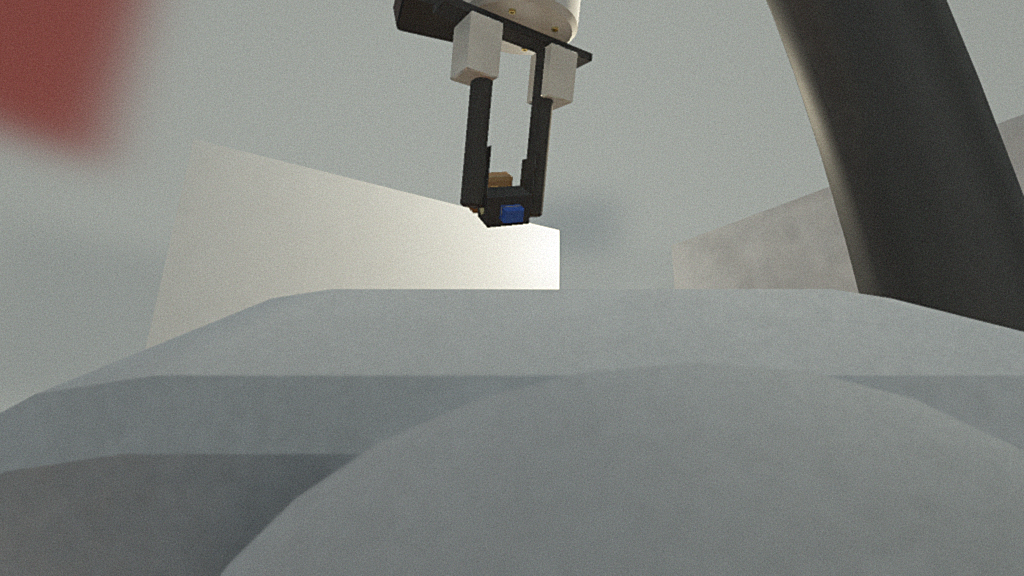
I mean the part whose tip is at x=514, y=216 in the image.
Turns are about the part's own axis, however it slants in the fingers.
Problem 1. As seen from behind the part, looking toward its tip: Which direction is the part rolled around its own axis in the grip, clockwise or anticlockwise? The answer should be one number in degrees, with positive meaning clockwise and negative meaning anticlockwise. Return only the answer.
13.8
